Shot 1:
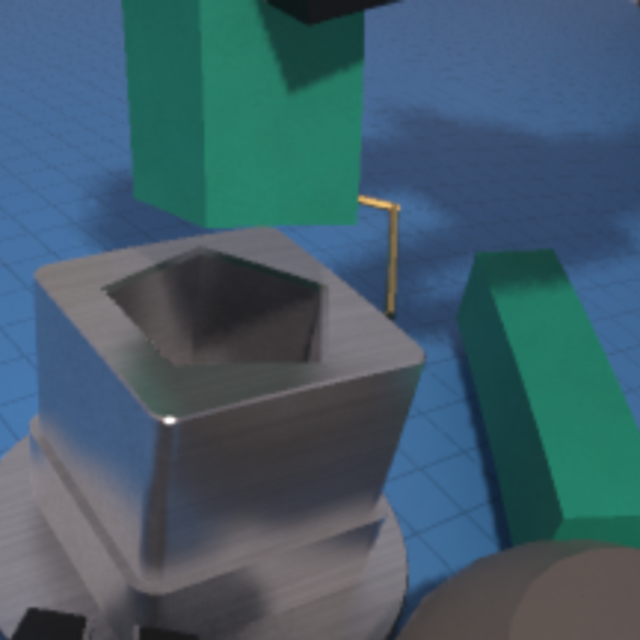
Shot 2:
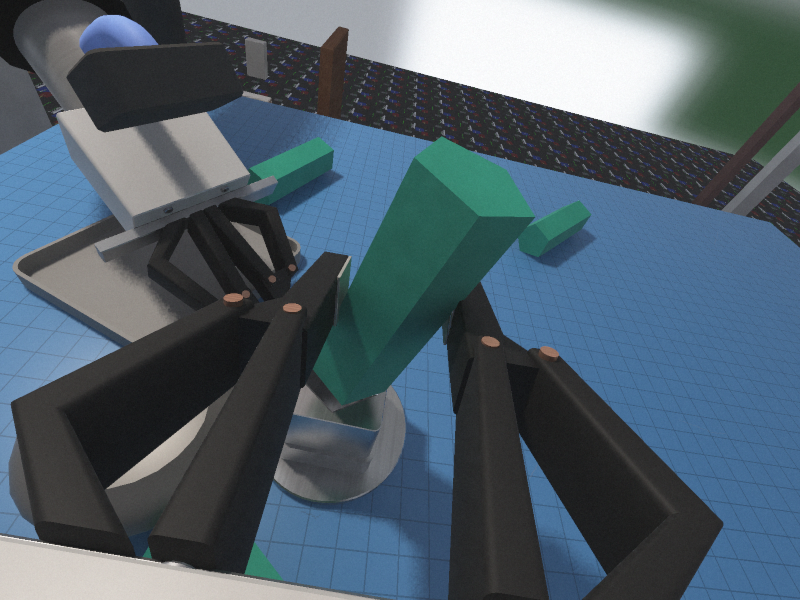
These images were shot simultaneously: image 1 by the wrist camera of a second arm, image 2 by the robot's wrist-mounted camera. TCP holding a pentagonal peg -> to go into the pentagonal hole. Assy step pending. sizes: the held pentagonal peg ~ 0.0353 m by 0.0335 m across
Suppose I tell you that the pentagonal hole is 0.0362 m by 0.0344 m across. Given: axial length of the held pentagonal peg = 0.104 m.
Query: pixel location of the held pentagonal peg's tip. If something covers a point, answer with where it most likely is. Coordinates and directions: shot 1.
(254, 200)

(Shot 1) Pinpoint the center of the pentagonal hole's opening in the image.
(226, 304)

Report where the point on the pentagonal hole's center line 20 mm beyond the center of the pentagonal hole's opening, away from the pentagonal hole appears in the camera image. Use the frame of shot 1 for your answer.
(240, 192)

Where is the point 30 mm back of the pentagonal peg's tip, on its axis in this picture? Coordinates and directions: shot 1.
(252, 11)

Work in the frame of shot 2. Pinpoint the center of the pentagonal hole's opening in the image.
(341, 375)

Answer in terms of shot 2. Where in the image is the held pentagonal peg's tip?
(351, 368)

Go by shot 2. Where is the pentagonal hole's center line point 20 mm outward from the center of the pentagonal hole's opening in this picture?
(346, 352)

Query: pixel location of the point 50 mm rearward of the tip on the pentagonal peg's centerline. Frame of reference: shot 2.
(395, 301)

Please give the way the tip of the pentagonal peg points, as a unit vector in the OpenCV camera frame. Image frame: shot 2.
[-0.40, 0.62, 0.68]

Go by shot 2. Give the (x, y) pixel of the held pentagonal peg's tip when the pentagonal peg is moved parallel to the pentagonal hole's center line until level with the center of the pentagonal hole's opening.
(347, 386)

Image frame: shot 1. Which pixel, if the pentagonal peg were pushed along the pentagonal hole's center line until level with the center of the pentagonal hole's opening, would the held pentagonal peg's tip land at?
(242, 287)

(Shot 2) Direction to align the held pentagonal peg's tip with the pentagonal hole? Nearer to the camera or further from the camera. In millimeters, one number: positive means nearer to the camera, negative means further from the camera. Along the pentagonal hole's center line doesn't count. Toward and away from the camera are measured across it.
-5.5

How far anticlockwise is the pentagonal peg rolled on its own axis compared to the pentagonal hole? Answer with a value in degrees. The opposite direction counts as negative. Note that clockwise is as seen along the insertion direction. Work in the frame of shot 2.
0

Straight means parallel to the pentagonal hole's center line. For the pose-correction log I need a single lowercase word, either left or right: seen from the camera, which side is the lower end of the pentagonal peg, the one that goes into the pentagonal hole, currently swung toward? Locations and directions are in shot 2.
left

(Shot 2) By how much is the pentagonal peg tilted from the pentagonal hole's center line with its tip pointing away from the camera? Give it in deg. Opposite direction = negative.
1

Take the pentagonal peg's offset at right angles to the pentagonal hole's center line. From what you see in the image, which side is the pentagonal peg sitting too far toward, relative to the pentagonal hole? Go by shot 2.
The right

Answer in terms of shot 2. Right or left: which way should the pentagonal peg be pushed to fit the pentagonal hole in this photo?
It should be pushed to the left.

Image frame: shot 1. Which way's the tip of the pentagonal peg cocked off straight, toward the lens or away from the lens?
Toward

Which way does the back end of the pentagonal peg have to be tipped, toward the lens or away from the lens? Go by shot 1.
Toward the lens
